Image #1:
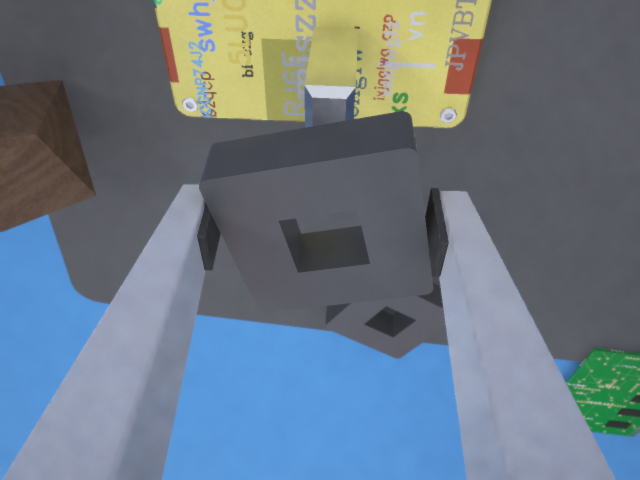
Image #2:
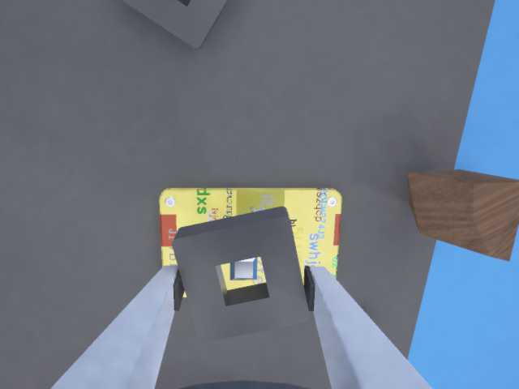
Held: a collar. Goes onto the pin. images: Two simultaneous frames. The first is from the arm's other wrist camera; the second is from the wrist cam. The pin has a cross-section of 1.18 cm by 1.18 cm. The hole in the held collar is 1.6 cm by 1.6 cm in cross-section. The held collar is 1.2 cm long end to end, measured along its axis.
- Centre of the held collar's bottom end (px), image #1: (327, 203)
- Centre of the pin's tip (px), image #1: (328, 113)
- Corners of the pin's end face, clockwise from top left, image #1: (312, 97), (346, 98), (344, 127), (312, 126)
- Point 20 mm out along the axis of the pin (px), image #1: (323, 164)
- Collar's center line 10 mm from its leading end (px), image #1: (326, 235)
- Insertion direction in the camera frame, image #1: [0.07, -0.71, 0.70]
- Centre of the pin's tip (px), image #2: (243, 269)
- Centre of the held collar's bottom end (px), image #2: (243, 267)
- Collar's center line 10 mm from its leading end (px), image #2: (242, 279)
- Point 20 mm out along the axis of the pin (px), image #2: (245, 292)
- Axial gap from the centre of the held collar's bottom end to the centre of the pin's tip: 20 mm
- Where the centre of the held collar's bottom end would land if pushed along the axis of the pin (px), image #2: (241, 246)
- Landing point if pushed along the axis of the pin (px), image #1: (332, 149)

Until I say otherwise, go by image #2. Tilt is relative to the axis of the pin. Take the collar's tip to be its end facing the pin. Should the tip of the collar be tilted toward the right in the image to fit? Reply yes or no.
no

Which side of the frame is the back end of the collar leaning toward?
Left

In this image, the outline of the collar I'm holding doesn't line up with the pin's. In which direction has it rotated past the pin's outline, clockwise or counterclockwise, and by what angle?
Counterclockwise, 12.9°.

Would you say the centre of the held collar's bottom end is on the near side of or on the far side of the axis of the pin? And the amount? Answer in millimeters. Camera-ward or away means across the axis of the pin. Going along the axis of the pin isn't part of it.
11 mm to the near side

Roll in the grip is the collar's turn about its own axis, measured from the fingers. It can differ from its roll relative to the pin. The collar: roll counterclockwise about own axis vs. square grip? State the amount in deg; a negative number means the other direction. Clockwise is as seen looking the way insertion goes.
12.9
